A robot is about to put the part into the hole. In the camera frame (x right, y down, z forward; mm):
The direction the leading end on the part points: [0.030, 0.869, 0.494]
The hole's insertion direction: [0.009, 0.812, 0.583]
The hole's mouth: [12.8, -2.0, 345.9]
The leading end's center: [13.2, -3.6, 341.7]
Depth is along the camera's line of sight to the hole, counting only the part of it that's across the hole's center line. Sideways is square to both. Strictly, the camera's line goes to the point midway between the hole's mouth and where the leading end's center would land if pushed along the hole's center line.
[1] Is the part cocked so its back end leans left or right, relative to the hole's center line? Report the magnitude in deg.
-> Left, 1°
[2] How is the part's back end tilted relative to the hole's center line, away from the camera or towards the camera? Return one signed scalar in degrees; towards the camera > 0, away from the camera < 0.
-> -6
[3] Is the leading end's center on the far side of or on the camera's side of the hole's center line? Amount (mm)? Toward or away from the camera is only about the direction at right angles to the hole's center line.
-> Camera's side, 2.4 mm
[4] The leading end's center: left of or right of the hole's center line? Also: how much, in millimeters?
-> Right, 0.6 mm
